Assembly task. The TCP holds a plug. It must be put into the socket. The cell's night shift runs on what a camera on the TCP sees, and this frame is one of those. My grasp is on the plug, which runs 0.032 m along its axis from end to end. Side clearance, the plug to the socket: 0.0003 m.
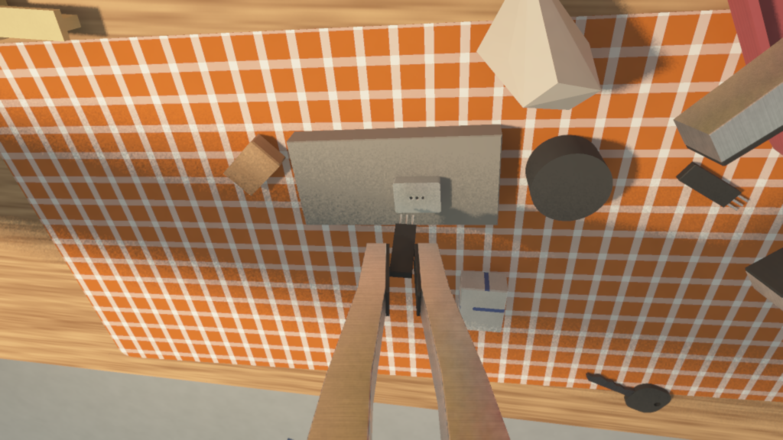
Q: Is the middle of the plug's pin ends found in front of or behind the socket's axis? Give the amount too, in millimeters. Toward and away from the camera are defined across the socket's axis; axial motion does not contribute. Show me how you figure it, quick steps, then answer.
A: Leading end at [407, 215], socket at [417, 198]
Gap along the axis ≈ 6.9 mm
Pushed straight in, it lands at [408, 206]
Its miss has a component of 10.0 px away from the viewer
Scale that way ≈ 1.95 px/mm
Offset = 10.0 / 1.95 = 5.1 mm
Final answer: Behind, 5.1 mm

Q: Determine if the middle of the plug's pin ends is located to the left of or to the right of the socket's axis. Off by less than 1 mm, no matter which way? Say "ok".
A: Left

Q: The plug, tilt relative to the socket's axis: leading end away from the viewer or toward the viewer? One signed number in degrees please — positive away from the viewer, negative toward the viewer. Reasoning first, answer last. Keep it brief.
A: If it were straight, the plug would be seen about 34° from end-on
It's seen about 45° from end-on
Its back end leans 45 - 34 = 11° away from the viewer, so its leading end points toward the viewer
Final answer: -11

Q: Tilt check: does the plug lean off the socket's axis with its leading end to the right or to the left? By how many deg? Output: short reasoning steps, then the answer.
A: Leading end at [407, 215]
30 mm back along its center line: [401, 271]
If it were straight, that would be at [398, 259]
The difference has a component of 4.1 px to the right
At about 2.68 px/mm, that's 4.1 / 2.68 = 1.5 mm
Its back end leans asin(1.5 / 30) = 3° that way, so its leading end points to the left
Final answer: Left, 3°
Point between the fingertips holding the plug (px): [401, 255]
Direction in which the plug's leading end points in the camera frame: [0.10, -0.71, 0.70]
